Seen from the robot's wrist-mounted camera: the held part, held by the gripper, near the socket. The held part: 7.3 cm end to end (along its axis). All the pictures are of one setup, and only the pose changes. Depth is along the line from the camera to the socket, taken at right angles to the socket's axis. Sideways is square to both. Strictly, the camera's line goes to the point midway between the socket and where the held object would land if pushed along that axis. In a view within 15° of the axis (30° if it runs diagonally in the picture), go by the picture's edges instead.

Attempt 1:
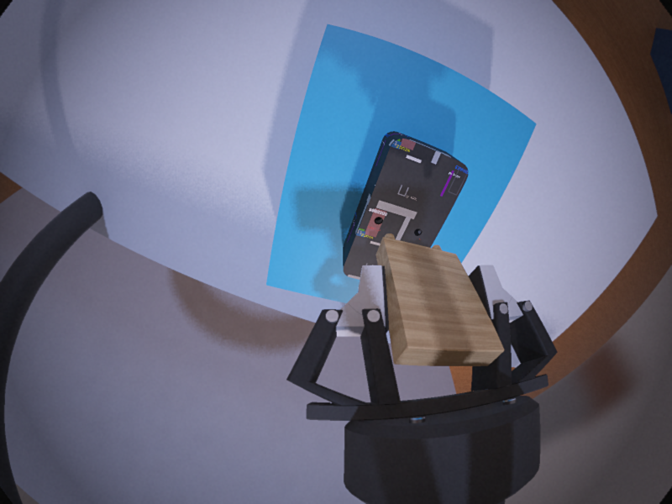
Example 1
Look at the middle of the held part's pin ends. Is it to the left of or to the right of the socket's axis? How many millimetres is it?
right, 4 mm

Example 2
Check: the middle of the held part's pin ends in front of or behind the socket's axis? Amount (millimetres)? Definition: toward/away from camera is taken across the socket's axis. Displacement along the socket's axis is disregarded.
in front, 5 mm

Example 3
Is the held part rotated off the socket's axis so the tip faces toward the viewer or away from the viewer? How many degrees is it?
0 deg

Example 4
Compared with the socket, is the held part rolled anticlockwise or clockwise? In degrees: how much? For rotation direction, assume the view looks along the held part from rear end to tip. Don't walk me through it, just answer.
anticlockwise, 3 deg
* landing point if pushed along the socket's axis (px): (402, 217)
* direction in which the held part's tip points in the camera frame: [0.02, -0.58, 0.81]

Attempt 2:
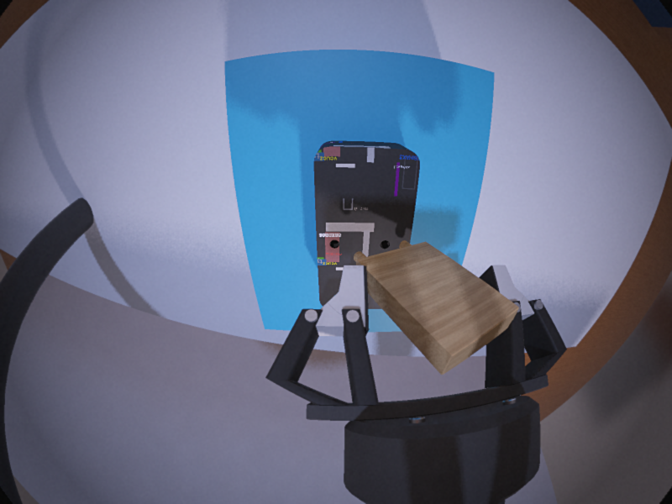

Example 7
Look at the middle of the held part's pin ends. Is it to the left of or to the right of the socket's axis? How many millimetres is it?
right, 11 mm

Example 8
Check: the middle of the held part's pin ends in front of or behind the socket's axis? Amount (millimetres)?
0 mm

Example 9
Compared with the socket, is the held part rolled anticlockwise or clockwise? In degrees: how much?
0 deg
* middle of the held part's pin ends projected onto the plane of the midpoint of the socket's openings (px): (378, 240)
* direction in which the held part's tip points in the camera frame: [-0.42, -0.45, 0.79]

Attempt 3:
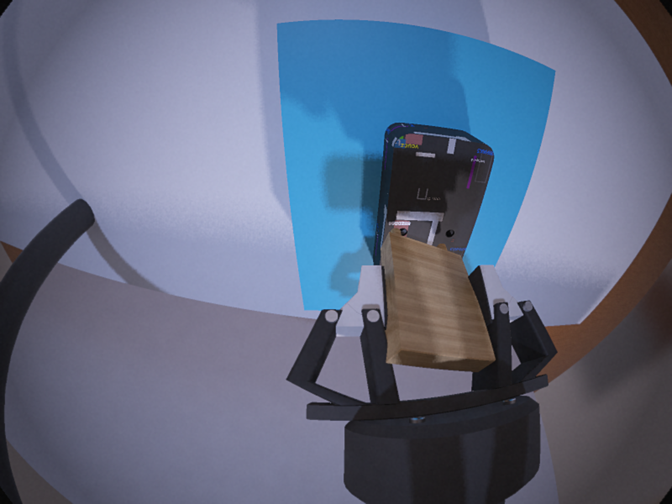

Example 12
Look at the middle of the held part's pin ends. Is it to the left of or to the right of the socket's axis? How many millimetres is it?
left, 6 mm

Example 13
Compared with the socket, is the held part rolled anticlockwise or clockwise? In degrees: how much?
clockwise, 16 deg
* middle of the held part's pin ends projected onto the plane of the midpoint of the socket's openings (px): (417, 233)
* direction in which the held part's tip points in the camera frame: [0.09, -0.64, 0.76]

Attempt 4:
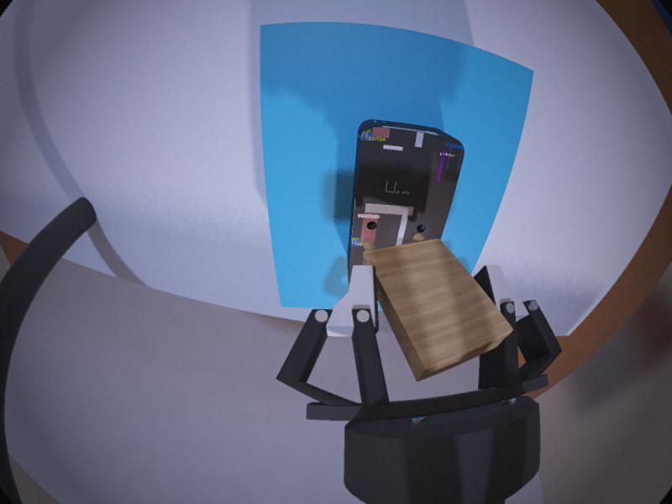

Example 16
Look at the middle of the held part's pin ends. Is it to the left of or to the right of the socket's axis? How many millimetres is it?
left, 4 mm

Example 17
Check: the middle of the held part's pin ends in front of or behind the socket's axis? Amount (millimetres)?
0 mm

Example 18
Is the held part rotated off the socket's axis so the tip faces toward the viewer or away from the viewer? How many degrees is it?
toward, 8 deg

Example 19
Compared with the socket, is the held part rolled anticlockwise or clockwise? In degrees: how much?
anticlockwise, 3 deg
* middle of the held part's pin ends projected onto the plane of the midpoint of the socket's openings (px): (390, 229)
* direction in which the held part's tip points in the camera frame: [-0.26, -0.61, 0.75]

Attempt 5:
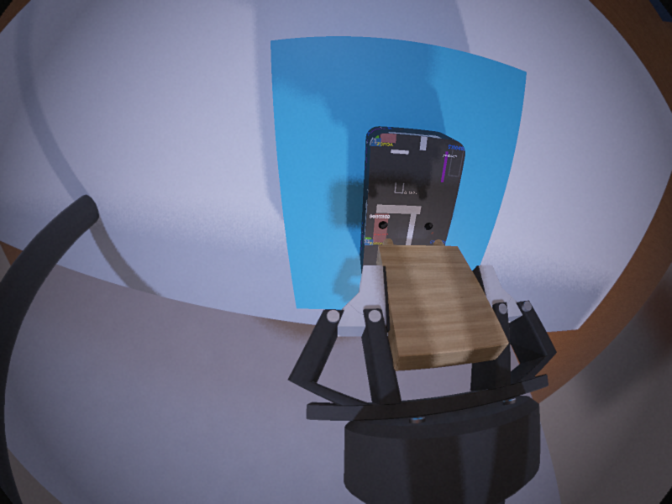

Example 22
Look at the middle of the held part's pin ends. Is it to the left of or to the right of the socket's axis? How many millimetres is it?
0 mm

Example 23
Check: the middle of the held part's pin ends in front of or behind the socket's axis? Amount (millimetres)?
0 mm

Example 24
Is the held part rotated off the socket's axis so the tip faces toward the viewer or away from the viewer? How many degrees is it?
0 deg

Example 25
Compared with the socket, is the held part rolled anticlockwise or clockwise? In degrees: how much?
0 deg
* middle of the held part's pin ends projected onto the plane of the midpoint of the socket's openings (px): (406, 225)
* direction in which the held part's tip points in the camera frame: [0.02, -0.59, 0.81]

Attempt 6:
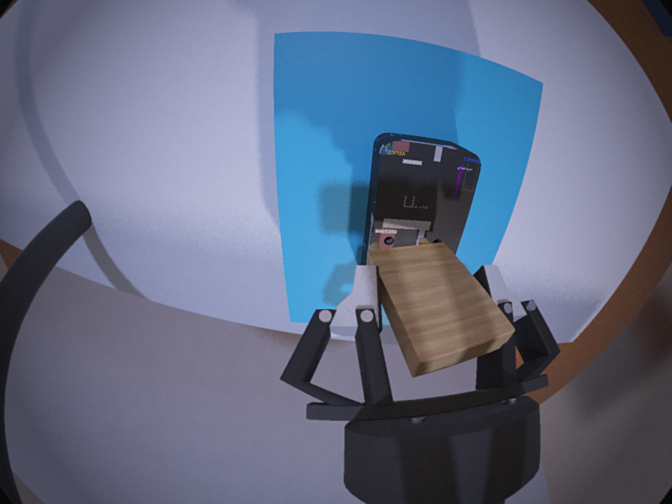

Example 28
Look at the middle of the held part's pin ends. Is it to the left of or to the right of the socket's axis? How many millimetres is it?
left, 8 mm

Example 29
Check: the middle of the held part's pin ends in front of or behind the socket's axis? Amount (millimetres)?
in front, 5 mm

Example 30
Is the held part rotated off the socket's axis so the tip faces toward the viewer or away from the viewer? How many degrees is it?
toward, 5 deg

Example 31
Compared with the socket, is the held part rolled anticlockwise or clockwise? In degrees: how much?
anticlockwise, 2 deg
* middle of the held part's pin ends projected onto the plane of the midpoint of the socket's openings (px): (397, 240)
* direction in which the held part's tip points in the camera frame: [-0.18, -0.56, 0.81]

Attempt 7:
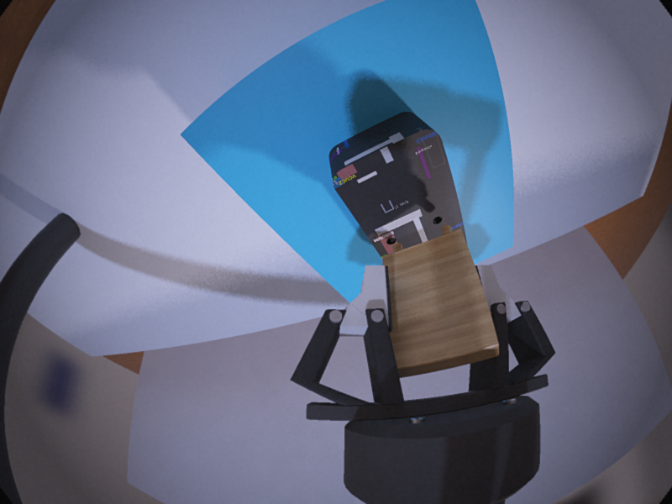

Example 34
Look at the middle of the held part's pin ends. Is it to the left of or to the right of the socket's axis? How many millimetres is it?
right, 2 mm

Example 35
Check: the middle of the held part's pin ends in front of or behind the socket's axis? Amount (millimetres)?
0 mm

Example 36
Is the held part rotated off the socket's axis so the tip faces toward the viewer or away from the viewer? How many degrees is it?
away, 9 deg

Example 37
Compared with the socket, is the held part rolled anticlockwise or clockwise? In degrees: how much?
anticlockwise, 2 deg
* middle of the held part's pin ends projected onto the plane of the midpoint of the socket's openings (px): (417, 229)
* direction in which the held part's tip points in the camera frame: [0.11, -0.68, 0.73]

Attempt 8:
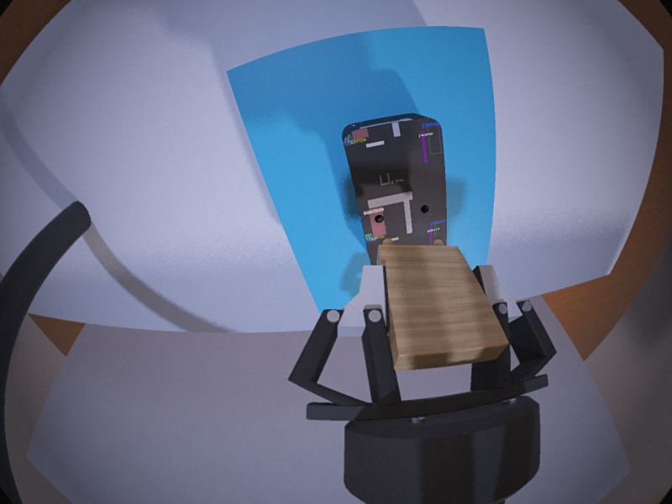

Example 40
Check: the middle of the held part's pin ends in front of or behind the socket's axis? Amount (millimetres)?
behind, 6 mm

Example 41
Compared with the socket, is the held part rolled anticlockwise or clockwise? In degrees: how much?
clockwise, 14 deg
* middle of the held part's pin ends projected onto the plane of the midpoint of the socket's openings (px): (403, 223)
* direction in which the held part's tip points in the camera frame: [0.02, -0.59, 0.81]
